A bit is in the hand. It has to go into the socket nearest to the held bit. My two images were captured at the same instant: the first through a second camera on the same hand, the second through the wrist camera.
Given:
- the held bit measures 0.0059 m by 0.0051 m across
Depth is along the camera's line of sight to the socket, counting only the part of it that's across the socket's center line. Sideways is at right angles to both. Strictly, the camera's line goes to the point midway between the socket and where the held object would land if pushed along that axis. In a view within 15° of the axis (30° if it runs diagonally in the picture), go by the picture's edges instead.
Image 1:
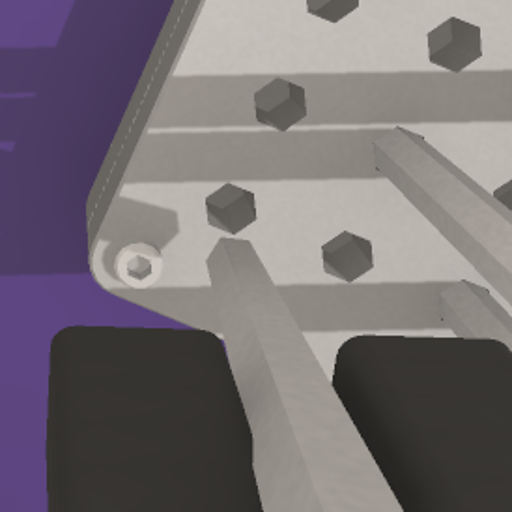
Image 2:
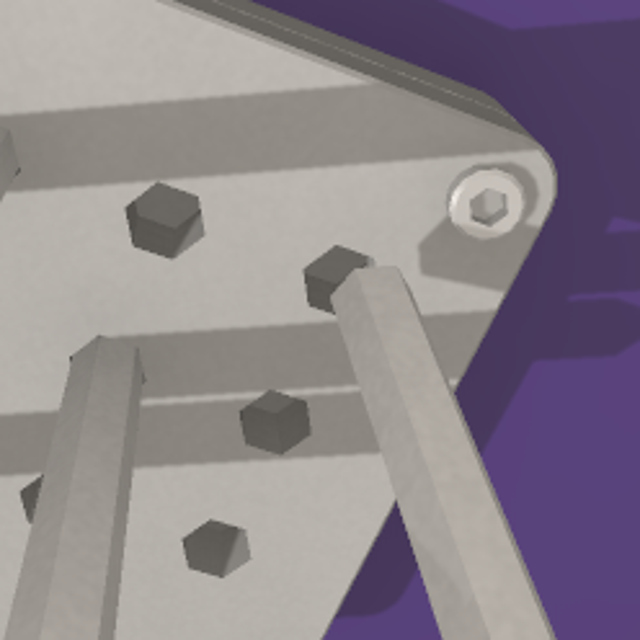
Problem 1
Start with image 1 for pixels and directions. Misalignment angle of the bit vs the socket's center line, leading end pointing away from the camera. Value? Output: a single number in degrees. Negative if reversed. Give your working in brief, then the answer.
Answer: If it were straight, the bit would be seen about 32° from end-on
It's seen about 12° from end-on
Its back end leans 32 - 12 = 20° toward the camera, so its leading end points away from the camera
Answer: 20

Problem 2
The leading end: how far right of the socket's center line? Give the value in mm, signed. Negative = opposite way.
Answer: -2.0

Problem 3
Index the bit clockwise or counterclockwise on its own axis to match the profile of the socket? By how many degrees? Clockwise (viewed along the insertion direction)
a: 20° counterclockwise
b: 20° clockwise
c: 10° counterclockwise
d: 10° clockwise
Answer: b

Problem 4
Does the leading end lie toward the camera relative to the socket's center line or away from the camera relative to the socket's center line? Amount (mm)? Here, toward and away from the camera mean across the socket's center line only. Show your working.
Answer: Image 1: leading end at (234, 263), socket at (230, 208)
Image 2: leading end at (369, 290), socket at (341, 282)
Let g be the gap along the axis, d the offset away from image 1's camera, and s the offset to the right in image 1
s ≈ -2.0 mm
In image 1 it looks 5.1 mm out along the axis: 0.48 g + 0.88 d + 0.02 s = 5.1
In image 2 it looks 1.1 mm out along the axis: 0.44 g - 0.89 d + 0.12 s = 1.1
Solving: g = 7.1 mm, d = 2.0 mm
Answer: Away, 2.0 mm
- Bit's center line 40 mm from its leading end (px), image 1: (294, 415)
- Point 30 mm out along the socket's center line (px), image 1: (317, 398)
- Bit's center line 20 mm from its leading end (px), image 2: (462, 538)
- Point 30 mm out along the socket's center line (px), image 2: (413, 535)
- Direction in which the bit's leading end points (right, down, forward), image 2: [-0.17, -0.65, 0.74]
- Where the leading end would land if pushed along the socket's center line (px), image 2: (355, 250)
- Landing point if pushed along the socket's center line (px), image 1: (220, 230)

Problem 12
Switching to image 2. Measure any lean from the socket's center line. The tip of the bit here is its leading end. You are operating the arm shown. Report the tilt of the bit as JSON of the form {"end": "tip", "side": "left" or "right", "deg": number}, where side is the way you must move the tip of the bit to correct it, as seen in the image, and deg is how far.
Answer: {"end": "tip", "side": "right", "deg": 2}

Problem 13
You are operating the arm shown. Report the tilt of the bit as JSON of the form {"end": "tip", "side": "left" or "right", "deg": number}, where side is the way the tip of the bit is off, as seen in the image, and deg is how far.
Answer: {"end": "tip", "side": "left", "deg": 2}

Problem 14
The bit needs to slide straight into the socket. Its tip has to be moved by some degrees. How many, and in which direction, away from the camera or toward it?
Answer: 20 degrees, away from the camera.

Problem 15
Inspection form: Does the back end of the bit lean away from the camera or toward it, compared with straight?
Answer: The back end leans 20° away from the camera.
